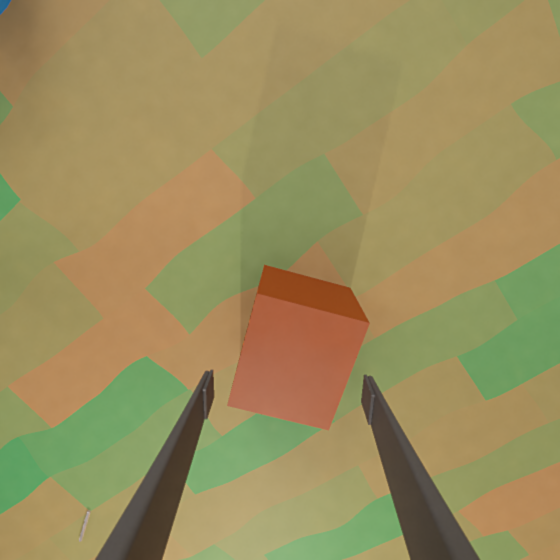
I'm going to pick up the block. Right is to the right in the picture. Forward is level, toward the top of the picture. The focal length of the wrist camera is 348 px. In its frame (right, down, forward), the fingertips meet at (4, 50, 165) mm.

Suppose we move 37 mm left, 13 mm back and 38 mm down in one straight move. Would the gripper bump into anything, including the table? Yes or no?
Yes

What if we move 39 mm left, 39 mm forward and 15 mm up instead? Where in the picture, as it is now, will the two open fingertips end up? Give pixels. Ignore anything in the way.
(103, 320) and (277, 325)

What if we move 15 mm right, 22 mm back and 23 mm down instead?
(251, 394) and (378, 398)
